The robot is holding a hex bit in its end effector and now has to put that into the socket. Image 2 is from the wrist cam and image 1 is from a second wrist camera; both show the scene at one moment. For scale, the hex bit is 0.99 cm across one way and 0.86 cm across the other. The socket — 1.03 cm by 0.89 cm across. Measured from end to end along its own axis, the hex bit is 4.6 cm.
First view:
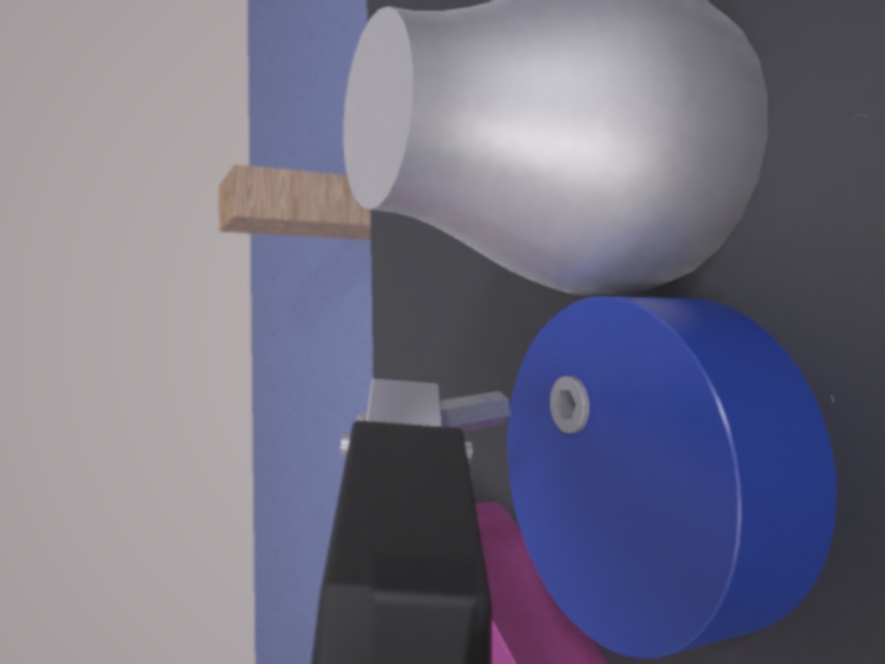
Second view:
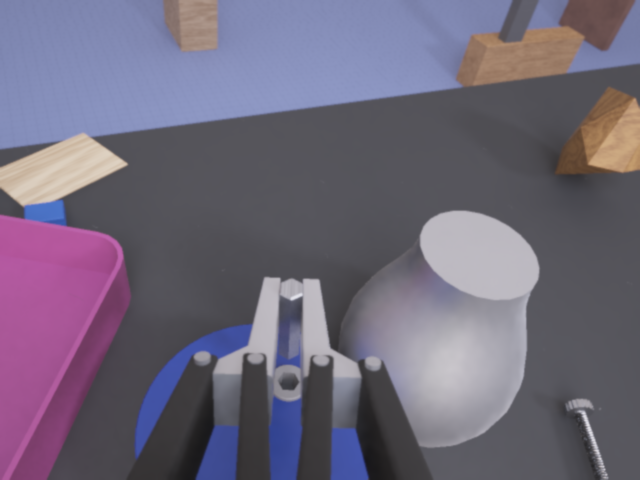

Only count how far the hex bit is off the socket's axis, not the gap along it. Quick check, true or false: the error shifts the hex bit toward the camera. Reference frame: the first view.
False
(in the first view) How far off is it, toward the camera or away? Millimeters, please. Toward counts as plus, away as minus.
-4 mm
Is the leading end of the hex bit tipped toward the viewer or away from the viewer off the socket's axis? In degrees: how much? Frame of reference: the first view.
1° away
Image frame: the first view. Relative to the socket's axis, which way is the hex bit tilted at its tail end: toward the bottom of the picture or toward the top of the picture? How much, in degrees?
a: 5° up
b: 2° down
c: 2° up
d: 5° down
d
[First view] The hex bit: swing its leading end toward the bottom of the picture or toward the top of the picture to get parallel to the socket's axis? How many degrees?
5° down
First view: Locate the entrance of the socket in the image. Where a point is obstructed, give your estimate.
x=565, y=404
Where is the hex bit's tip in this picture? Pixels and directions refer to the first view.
x=503, y=407
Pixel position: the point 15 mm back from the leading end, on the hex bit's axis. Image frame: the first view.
x=460, y=414
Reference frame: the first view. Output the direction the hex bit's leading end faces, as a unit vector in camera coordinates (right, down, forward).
[0.88, -0.10, 0.47]
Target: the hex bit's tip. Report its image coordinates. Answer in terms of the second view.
x=288, y=350
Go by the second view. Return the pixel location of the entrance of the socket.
x=288, y=381
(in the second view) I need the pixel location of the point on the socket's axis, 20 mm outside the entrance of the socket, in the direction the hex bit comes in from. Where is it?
x=293, y=357
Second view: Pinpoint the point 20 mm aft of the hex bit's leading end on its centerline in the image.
x=289, y=325
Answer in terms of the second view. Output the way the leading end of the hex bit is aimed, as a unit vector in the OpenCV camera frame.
[-0.07, 0.65, 0.76]
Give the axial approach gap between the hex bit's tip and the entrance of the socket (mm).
20
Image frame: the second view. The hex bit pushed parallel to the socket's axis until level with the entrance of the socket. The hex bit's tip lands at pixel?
x=284, y=373
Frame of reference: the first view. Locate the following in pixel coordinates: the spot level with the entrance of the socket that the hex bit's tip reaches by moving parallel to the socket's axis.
x=557, y=403
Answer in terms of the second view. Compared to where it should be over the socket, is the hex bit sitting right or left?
left
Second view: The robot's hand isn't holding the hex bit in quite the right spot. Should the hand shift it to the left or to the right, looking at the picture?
It should shift it to the right.
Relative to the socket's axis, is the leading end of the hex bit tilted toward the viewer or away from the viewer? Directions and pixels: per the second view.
away
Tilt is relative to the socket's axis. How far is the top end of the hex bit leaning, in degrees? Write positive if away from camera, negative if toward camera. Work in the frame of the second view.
-4°
